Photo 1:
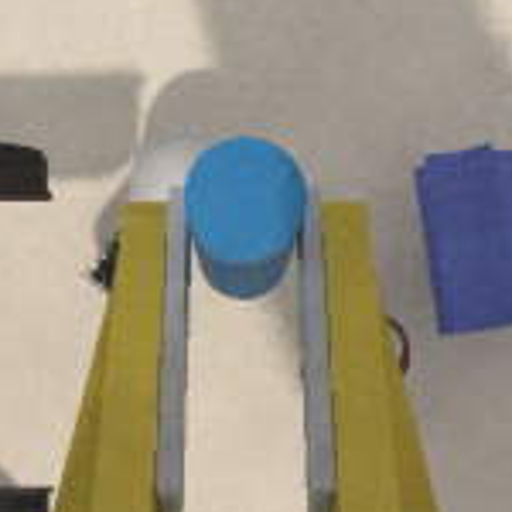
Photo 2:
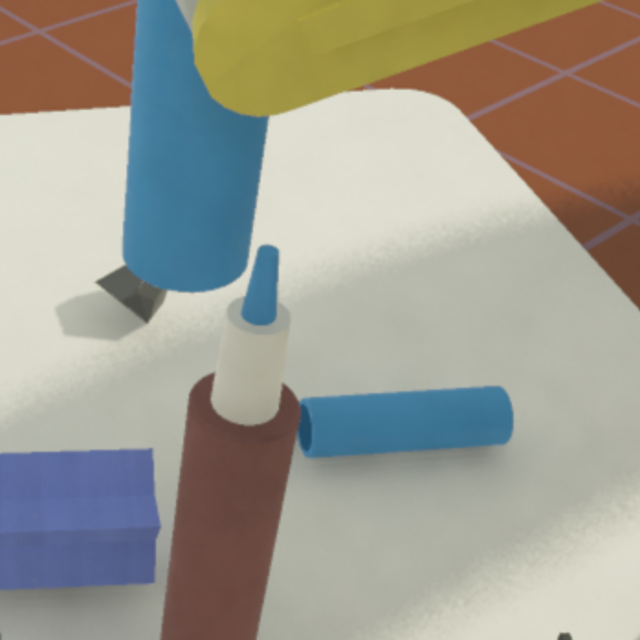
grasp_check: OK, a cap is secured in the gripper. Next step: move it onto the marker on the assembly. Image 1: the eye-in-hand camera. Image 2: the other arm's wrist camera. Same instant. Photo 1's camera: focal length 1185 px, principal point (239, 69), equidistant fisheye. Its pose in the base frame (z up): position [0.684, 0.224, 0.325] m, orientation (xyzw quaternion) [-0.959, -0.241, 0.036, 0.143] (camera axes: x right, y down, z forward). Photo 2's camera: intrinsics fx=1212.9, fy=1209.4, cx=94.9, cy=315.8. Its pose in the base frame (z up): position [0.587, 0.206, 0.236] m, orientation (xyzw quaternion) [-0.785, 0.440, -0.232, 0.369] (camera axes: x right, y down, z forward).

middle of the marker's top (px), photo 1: (384, 343)
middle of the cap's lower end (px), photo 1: (243, 254)
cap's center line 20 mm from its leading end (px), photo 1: (244, 230)
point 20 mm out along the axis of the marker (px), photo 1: (403, 333)
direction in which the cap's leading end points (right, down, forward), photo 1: [0.00, 0.29, 0.96]
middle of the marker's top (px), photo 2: (268, 250)
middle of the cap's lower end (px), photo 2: (184, 256)
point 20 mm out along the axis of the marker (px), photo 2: (293, 94)
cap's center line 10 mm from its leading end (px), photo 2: (194, 166)
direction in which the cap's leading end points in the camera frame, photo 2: [-0.04, 0.78, 0.62]
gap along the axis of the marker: 12.6 mm
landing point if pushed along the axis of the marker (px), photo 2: (174, 357)
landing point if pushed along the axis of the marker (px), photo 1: (243, 267)
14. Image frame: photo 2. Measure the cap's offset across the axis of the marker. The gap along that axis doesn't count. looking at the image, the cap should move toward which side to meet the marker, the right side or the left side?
the right side
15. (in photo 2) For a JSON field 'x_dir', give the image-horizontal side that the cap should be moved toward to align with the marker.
right
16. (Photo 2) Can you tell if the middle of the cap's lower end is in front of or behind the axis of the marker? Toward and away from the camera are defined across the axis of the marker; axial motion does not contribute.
in front
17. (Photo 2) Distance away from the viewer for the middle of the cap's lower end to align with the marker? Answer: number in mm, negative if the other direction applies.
21.2
